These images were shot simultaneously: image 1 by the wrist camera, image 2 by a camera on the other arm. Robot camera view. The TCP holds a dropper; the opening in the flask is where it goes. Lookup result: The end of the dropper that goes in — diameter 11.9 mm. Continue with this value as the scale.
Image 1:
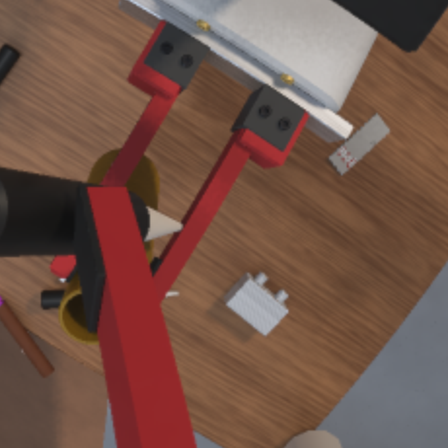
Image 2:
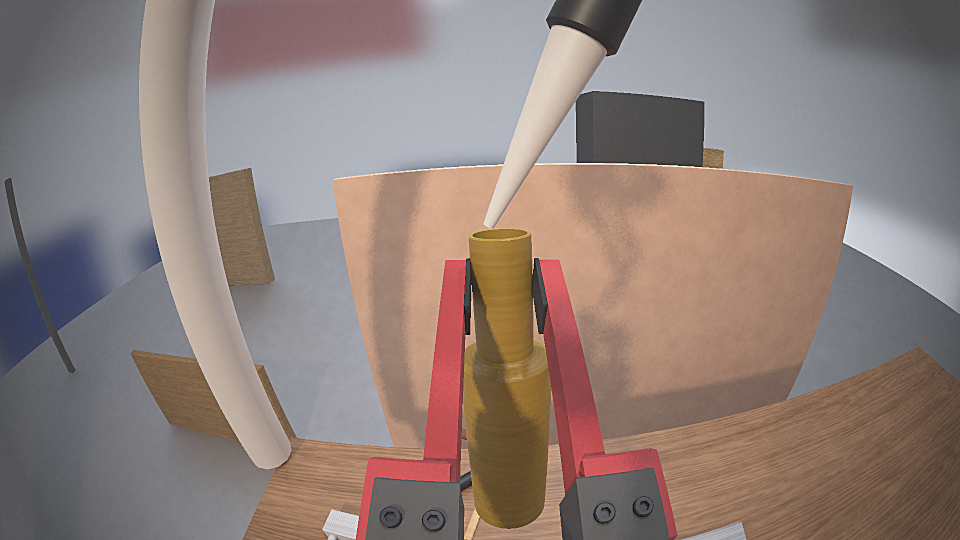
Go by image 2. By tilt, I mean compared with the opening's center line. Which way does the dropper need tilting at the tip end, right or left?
Right

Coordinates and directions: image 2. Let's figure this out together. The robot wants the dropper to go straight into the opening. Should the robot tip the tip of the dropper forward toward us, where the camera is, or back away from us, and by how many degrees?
Forward toward us, 10 degrees.

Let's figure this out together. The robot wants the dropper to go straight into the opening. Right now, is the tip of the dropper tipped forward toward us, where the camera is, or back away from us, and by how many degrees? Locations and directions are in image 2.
Back away from us, 10 degrees.

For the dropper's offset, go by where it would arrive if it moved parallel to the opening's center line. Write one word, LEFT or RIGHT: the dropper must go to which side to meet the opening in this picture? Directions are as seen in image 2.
RIGHT

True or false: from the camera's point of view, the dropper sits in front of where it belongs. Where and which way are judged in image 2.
True

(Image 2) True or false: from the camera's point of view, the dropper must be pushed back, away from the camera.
True
